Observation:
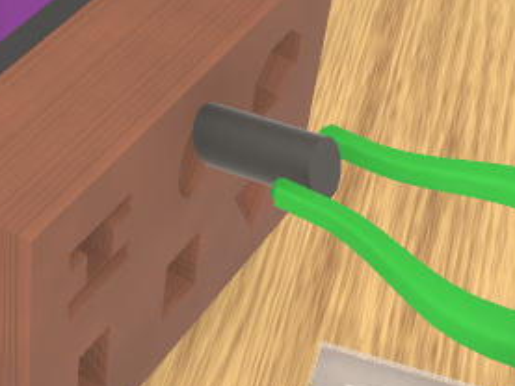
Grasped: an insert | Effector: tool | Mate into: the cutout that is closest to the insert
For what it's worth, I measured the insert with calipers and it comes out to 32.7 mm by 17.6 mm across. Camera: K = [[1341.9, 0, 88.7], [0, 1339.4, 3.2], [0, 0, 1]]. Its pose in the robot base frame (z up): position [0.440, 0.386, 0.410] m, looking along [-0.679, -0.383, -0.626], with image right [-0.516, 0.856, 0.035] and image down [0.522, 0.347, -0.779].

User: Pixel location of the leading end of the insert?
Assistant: (212, 134)

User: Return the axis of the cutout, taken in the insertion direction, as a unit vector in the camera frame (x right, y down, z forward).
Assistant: [-0.80, -0.39, 0.44]

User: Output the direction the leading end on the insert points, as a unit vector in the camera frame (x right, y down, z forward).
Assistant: [-0.84, -0.23, 0.49]

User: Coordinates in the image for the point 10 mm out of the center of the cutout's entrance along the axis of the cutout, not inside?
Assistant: (223, 172)

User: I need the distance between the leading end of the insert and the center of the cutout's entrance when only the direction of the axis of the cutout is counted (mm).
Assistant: 2.2

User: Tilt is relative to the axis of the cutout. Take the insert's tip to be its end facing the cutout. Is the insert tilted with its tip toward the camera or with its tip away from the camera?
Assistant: It's tilted 4° with its tip away from the camera.

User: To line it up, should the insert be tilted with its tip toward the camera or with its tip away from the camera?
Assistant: Tilt it 4° with its tip toward the camera.

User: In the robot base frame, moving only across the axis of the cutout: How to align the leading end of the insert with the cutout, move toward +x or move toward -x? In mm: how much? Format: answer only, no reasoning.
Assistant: 4.8 mm +x

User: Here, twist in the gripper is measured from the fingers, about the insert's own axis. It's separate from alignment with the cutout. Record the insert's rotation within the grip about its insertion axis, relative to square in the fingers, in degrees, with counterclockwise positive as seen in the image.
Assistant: +32°

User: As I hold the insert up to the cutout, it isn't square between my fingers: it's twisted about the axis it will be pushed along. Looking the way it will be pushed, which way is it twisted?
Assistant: Counterclockwise

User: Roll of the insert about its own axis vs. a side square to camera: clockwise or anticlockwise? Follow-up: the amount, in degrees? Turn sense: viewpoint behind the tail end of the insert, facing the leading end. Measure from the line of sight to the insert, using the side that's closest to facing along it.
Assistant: 14 degrees clockwise

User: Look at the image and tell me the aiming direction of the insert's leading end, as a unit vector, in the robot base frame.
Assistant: [-0.02, -0.99, -0.16]

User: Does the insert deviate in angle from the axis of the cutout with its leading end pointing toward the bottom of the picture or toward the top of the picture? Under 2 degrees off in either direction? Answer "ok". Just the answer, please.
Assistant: Down

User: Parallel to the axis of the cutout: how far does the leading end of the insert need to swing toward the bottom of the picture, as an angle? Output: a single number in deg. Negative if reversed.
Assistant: -9

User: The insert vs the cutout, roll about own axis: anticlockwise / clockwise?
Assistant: Anticlockwise

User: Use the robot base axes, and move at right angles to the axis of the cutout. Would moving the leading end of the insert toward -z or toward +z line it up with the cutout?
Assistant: -z

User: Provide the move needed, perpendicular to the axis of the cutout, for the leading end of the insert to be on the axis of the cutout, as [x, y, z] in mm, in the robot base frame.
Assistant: [4.8, -0.4, -7.4]
